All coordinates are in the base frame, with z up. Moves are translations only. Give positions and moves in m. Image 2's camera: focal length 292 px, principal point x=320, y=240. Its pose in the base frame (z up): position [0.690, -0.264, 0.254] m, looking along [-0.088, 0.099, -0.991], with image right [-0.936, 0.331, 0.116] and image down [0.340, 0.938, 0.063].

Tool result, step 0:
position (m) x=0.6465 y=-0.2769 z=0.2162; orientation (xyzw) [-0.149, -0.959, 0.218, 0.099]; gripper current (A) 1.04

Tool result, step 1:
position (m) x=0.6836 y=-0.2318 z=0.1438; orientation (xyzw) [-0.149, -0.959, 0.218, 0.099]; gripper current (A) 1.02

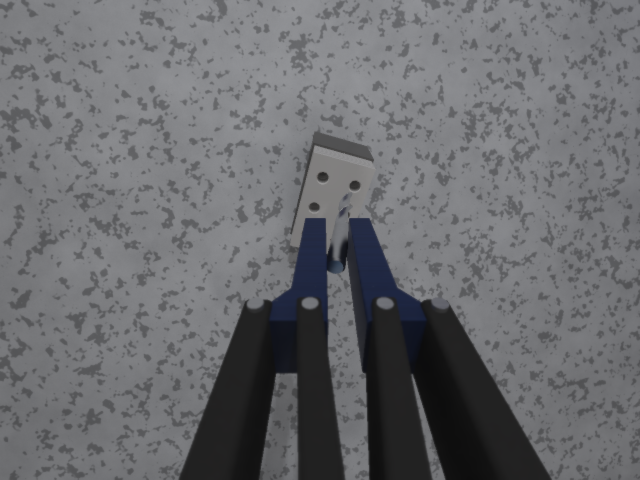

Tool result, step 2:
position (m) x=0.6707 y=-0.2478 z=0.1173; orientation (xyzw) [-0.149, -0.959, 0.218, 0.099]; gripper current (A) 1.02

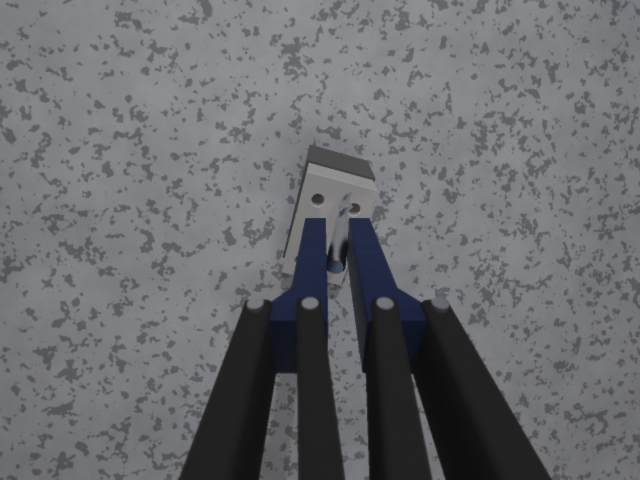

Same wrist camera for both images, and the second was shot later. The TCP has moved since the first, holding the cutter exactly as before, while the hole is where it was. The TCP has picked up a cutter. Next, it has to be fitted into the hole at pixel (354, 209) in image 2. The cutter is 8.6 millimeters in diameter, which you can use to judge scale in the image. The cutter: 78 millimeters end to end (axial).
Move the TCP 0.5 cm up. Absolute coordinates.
x=0.6707 y=-0.2478 z=0.1223
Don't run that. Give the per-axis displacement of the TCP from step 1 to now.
x=-0.0129 y=-0.0160 z=-0.0265
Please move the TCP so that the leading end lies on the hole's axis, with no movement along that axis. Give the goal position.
x=0.6686 y=-0.2338 z=0.1118
